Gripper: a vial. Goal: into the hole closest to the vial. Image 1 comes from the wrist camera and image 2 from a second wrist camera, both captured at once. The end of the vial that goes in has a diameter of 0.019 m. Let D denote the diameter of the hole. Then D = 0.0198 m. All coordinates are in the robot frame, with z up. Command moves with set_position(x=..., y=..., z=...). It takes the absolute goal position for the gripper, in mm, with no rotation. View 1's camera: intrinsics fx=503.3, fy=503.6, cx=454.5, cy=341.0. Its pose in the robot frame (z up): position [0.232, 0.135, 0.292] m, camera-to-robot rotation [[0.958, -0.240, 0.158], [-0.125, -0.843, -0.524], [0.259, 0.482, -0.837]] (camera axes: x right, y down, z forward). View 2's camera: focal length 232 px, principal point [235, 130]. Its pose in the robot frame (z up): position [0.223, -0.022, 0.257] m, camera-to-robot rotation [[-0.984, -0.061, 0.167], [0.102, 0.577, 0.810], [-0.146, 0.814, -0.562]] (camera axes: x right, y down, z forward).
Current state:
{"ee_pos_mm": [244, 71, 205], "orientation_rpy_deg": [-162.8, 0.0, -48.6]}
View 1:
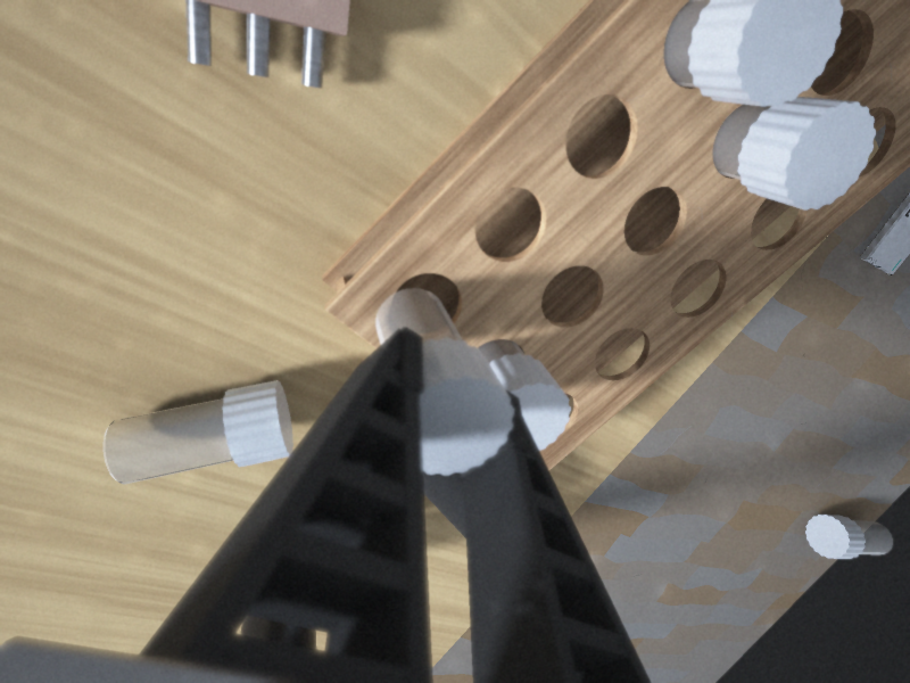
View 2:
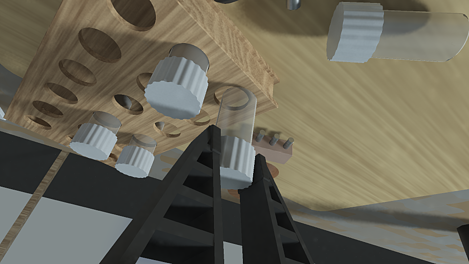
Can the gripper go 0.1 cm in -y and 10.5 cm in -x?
set_position(x=139, y=70, z=205)
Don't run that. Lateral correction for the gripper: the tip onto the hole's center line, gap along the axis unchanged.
set_position(x=249, y=73, z=205)
